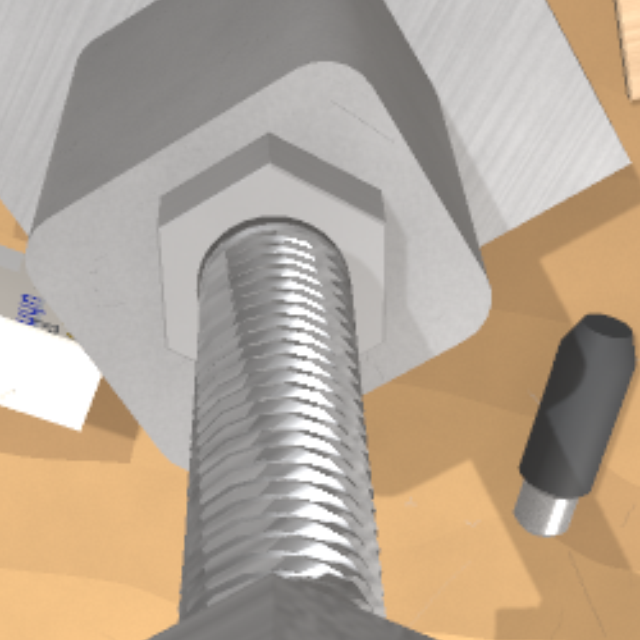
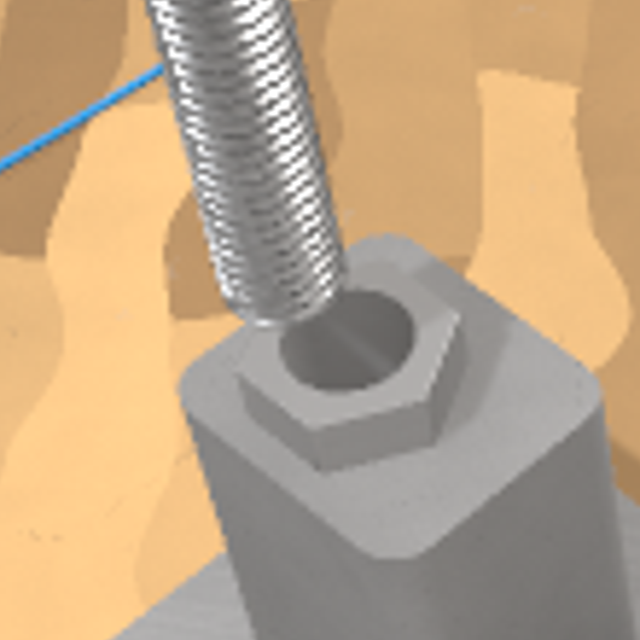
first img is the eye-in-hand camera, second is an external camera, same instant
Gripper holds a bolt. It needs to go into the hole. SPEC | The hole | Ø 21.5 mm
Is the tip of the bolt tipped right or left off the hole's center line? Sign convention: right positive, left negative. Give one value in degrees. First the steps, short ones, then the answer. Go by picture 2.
Tip at x=285, y=283
50 mm back along its center line: x=230, y=52
If it were straight, that would be at x=225, y=52
The difference has a component of 5.3 px right
At about 7.21 px/mm, that's 5.3 / 7.21 = 0.7 mm
Its back end leans asin(0.7 / 50) = 1° that way, so its tip points left
Answer: -1
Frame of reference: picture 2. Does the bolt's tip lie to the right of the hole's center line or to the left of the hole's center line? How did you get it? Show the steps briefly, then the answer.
Tip at x=285, y=283, hole at x=348, y=340
Gap along the axis ≈ 15.9 mm
Pushed straight in, it lands at x=302, y=349
Its miss has a component of 46.9 px left
Scale that way ≈ 6.44 px/mm
Offset = 46.9 / 6.44 = 7.3 mm
Answer: left
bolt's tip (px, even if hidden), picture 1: x=276, y=289
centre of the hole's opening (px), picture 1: x=273, y=287
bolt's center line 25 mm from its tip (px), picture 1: x=277, y=383
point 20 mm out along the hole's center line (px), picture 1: x=275, y=354
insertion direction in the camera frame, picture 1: [-0.03, -0.54, 0.84]
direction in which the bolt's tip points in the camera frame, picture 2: [-0.02, 0.66, 0.75]
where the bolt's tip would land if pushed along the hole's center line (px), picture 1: x=275, y=239
